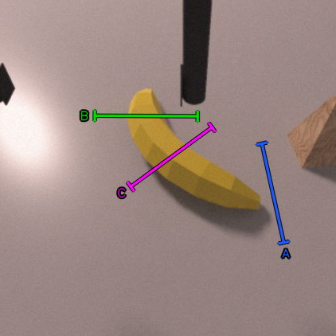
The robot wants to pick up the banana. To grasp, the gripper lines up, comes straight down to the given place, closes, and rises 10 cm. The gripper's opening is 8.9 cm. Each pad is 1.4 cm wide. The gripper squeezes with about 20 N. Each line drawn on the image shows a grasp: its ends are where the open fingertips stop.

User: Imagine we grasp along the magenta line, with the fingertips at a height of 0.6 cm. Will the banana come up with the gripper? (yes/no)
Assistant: yes
